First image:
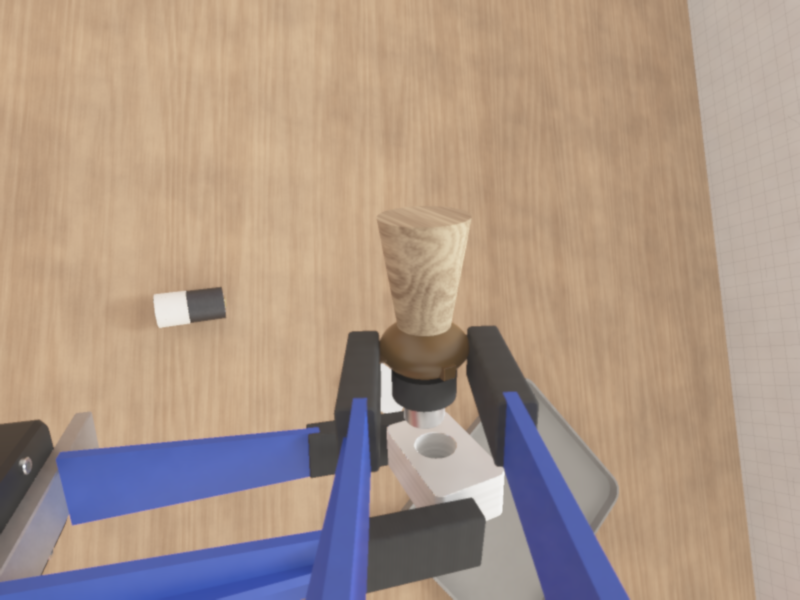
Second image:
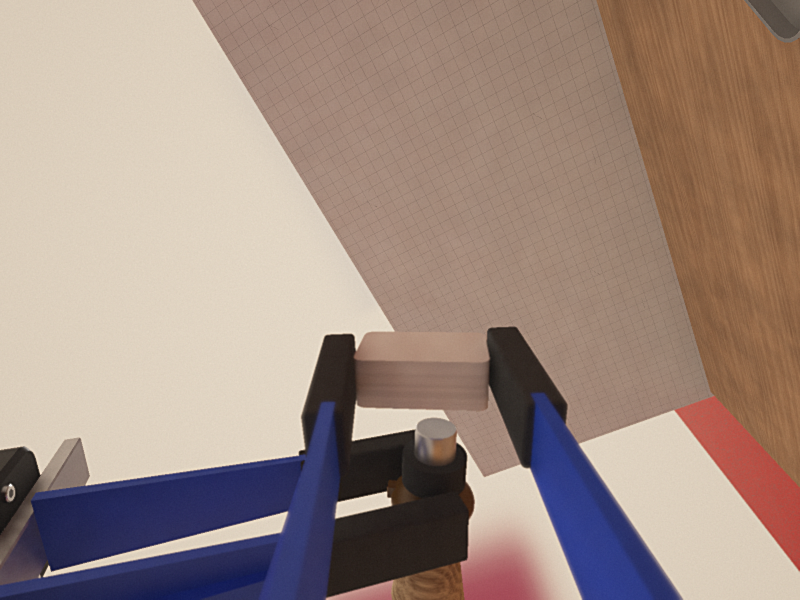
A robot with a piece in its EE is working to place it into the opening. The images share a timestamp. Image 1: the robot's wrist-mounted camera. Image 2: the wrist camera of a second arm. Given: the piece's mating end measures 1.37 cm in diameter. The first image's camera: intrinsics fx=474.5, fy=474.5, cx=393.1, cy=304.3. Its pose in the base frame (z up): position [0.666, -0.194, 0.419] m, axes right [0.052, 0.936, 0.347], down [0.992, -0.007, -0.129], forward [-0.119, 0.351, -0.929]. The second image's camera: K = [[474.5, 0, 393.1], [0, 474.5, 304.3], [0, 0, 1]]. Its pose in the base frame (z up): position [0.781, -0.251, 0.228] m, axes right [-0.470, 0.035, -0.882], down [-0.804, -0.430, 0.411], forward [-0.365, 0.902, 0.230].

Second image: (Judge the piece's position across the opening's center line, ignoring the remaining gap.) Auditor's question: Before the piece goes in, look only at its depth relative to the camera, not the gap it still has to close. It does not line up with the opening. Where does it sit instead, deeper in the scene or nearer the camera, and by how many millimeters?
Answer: Nearer the camera, 3 mm

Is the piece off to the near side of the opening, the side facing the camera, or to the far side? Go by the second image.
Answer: near
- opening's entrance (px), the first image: [435, 444]
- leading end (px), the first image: [424, 416]
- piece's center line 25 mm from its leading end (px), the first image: [423, 352]
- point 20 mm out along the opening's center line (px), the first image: [435, 394]
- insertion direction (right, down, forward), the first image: [0.04, 0.94, 0.35]
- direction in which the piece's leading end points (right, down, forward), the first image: [0.03, 0.92, 0.40]
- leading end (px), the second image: [436, 427]
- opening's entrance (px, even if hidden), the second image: [430, 392]
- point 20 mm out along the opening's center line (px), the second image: [430, 445]
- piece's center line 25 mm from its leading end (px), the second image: [432, 492]
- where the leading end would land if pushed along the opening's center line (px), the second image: [436, 396]
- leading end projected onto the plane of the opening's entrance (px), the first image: [424, 444]
